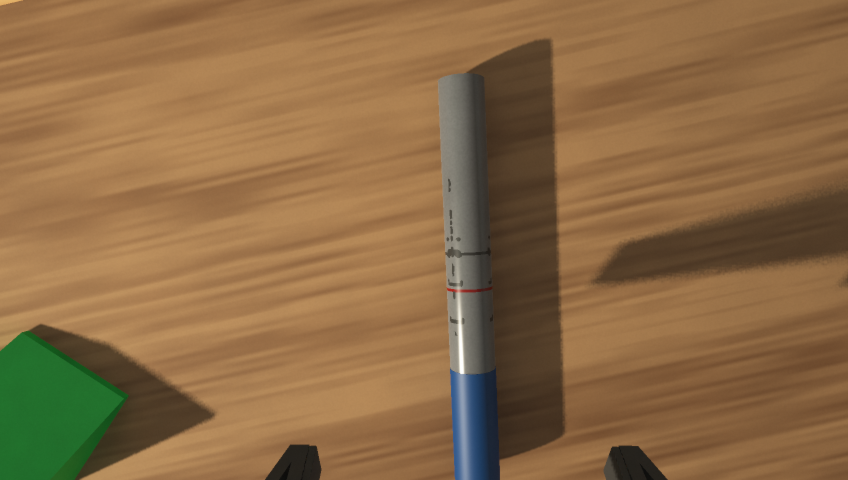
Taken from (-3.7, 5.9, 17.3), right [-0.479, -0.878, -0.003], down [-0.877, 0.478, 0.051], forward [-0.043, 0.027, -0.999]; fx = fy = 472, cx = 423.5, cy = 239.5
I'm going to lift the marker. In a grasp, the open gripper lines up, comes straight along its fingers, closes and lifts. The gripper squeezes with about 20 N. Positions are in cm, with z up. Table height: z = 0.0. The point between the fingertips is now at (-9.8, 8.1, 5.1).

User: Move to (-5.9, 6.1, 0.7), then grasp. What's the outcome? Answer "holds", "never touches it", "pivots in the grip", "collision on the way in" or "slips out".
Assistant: holds

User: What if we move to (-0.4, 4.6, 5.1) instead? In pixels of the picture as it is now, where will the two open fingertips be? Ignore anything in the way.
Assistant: (260, 75) and (559, 75)

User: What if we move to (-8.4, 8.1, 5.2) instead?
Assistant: (293, 414) and (584, 415)

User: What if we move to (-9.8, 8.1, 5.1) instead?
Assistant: (320, 456) and (607, 457)
